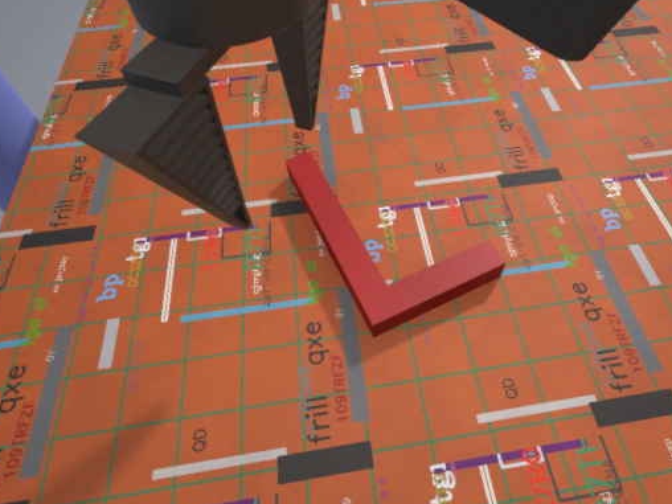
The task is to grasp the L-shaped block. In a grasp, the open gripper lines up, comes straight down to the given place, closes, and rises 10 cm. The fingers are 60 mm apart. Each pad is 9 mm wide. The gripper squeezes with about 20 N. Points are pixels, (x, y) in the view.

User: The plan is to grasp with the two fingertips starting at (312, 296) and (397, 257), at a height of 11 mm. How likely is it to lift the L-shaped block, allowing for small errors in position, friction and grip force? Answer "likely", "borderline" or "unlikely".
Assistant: likely
